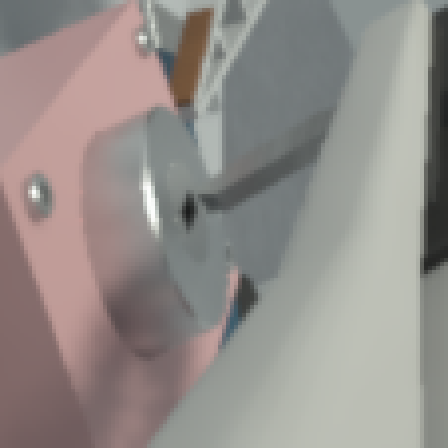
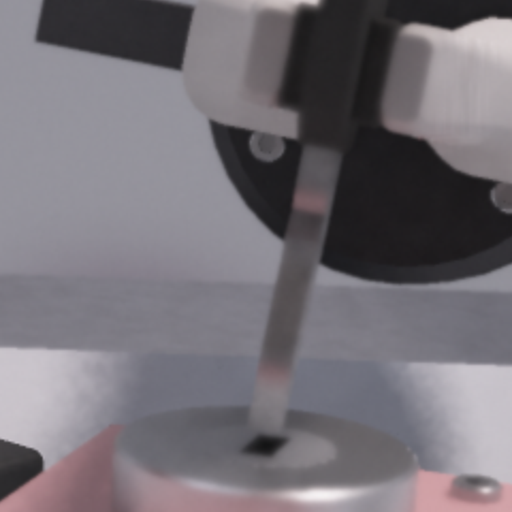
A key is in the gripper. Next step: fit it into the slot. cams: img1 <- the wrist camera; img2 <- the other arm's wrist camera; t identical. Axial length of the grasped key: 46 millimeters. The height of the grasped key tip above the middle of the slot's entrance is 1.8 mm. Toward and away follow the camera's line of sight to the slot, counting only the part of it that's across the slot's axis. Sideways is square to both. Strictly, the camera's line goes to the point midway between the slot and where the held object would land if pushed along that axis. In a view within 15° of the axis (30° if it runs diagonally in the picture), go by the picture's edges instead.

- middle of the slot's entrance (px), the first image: (189, 211)
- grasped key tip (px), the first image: (204, 199)
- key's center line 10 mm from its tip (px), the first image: (272, 160)
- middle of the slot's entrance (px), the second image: (265, 445)
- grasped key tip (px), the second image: (264, 428)
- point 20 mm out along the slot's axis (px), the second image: (279, 217)
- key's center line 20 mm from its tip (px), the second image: (312, 200)
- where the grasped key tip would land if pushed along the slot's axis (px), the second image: (263, 449)
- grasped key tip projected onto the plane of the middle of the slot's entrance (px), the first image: (190, 205)
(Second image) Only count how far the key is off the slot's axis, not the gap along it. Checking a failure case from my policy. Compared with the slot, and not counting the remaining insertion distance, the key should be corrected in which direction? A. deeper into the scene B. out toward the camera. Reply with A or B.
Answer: A
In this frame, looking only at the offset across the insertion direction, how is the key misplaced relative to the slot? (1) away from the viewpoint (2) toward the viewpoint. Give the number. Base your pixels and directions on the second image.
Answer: 2
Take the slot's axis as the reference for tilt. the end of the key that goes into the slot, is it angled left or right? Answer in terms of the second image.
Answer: left
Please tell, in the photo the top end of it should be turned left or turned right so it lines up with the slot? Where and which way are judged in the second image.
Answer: left
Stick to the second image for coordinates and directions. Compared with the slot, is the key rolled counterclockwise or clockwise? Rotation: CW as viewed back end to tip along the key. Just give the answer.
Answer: counterclockwise
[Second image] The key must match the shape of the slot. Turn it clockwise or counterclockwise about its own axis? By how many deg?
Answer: 8 degrees clockwise
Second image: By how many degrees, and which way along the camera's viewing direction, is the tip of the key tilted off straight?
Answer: 5° toward the camera
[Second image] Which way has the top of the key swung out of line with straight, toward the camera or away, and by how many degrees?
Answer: Away from the camera, 5°
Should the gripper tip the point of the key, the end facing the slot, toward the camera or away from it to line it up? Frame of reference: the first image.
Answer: Toward the camera
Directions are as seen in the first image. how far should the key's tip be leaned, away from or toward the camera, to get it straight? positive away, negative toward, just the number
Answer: -9°
